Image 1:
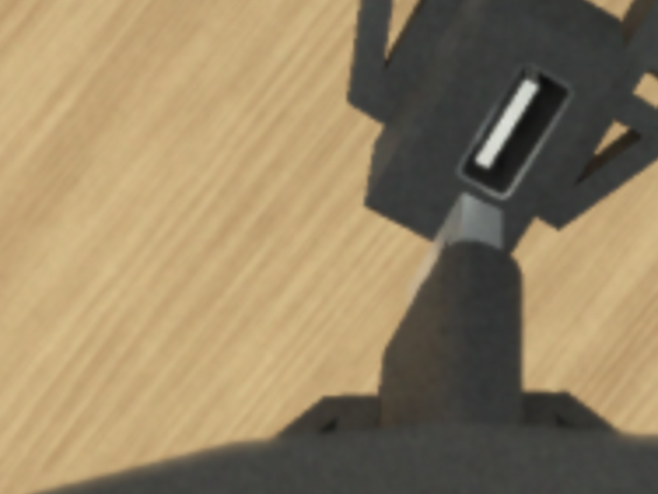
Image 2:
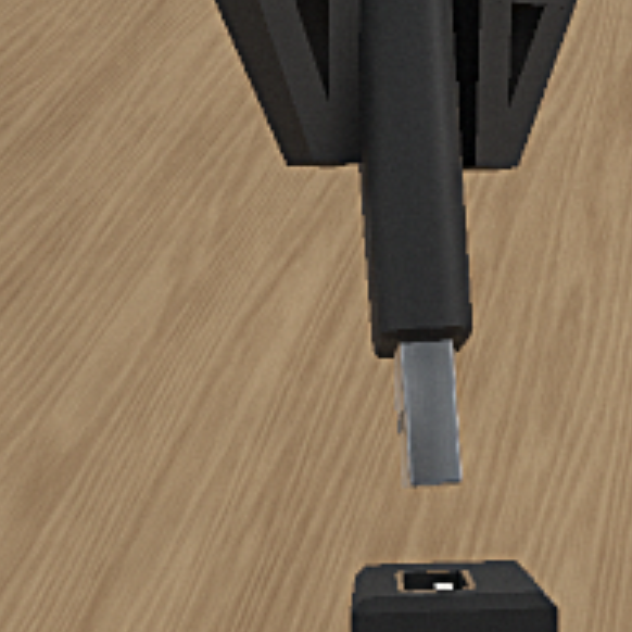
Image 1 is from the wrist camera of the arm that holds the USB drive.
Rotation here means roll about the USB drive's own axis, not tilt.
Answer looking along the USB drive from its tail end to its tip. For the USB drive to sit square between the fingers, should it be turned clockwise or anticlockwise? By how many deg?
anticlockwise, 27.5°
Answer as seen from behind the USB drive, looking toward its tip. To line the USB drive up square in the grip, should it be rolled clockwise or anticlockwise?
anticlockwise
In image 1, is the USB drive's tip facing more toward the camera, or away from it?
away
